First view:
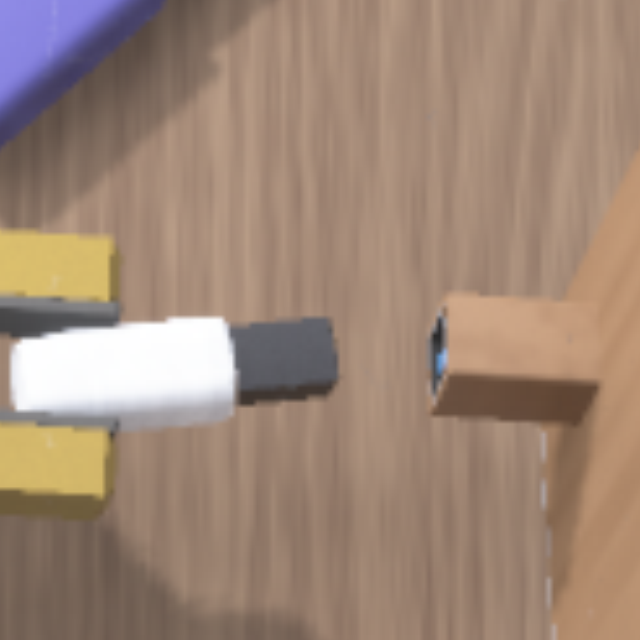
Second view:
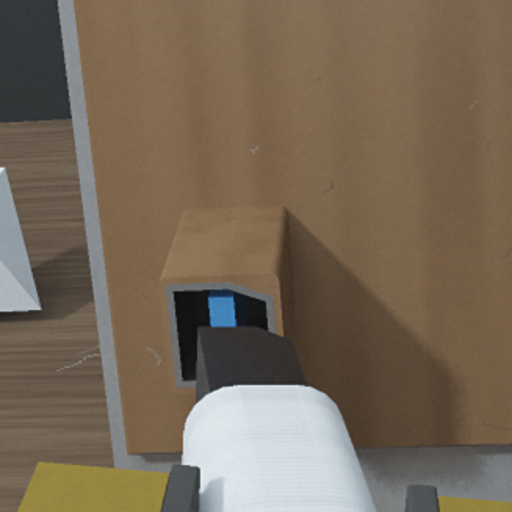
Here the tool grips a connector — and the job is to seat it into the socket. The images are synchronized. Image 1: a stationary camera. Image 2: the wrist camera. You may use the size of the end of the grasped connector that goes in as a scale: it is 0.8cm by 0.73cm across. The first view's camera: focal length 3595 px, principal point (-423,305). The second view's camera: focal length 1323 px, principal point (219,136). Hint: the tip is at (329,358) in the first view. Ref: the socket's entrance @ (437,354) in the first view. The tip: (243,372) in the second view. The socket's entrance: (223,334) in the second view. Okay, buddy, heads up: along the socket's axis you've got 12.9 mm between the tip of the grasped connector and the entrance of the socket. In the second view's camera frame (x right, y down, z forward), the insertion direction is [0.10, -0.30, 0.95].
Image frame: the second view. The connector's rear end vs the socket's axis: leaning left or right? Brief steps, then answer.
Tip at (243,372)
10 mm back along its center line: (258,436)
If it were straight, that would be at (232,438)
The difference has a component of 25.8 px right
At about 14.26 px/mm, that's 25.8 / 14.26 = 1.8 mm
Its rear end leans asin(1.8 / 10) = 10° that way, so its tip points left
Final answer: Right
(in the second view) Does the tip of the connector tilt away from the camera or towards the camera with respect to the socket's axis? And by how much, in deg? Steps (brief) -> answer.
Tip at (243,372)
10 mm back along its center line: (258,436)
If it were straight, that would be at (232,438)
The difference has a component of 5.8 px towards the camera
At about 12.57 px/mm, that's 5.8 / 12.57 = 0.5 mm
Its rear end leans asin(0.5 / 10) = 3° that way, so its tip points away from the camera
Final answer: 3° away
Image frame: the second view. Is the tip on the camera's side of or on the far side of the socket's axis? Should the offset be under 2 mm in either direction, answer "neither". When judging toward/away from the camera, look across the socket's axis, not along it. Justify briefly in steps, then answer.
The second view: tip at (243,372), socket at (223,334)
The first view: tip at (329,358), socket at (437,354)
Let g be the gap along the axis, d the offset away from the second view's camera, and s the offset to the right in the second view
s ≈ 2.2 mm
In the second view it looks 2.5 mm out along the axis: 0.44 g + 0.9 d - 0.02 s = 2.5
In the first view it looks 11.9 mm out along the axis: 0.98 g + 0.19 d - 0.05 s = 11.9
Solving: g = 12.9 mm, d = -3.5 mm
Final answer: Camera's side
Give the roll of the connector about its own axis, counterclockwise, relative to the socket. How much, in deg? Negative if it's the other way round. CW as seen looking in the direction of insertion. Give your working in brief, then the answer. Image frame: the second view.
Across its tip, its midline runs from (196,372) to (289,371)
Matched to the socket, that would run from (196,377) to (289,366)
So it's rolled about 7° clockwise
Final answer: -7
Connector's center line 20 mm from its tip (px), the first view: (154,375)
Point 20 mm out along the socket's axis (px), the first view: (261,342)
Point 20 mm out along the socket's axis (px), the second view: (197,454)
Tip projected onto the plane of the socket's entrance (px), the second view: (254,302)
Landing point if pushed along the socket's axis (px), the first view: (443,366)
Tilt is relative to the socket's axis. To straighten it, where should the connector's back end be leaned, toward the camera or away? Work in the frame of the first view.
It should be leaned away from the camera.
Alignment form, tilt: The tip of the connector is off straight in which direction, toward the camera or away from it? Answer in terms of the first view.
The tip is off straight by 5° away from the camera.
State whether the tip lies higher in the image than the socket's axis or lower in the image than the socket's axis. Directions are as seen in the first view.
Lower
